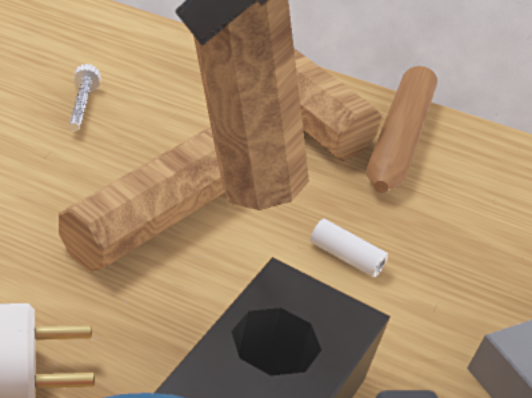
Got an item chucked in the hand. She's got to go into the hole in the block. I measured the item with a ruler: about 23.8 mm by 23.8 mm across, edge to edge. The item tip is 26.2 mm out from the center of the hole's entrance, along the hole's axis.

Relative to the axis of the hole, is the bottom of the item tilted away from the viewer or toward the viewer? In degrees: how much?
2 degrees toward

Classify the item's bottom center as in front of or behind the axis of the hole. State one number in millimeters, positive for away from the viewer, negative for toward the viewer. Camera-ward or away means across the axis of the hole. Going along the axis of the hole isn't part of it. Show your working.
Bottom at (265, 185), hole at (276, 340)
Gap along the axis ≈ 26.2 mm
Pushed straight in, it lands at (251, 248)
Its miss has a component of 84.5 px away from the viewer
Scale that way ≈ 2.38 px/mm
Offset = 84.5 / 2.38 = 35.5 mm
So: +35.5

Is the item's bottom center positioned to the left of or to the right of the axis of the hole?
Left

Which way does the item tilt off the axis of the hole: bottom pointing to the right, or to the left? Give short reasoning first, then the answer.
Bottom at (265, 185)
50 mm back along its center line: (241, 29)
If it were straight, that would be at (297, 35)
The difference has a component of 56.5 px to the left
At about 3.91 px/mm, that's 56.5 / 3.91 = 14.5 mm
Its top leans asin(14.5 / 50) = 17° that way, so its bottom points to the right
So: Right
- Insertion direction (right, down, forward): [-0.03, 0.67, 0.74]
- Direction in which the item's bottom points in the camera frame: [0.24, 0.73, 0.64]
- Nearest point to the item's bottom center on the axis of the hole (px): (292, 279)
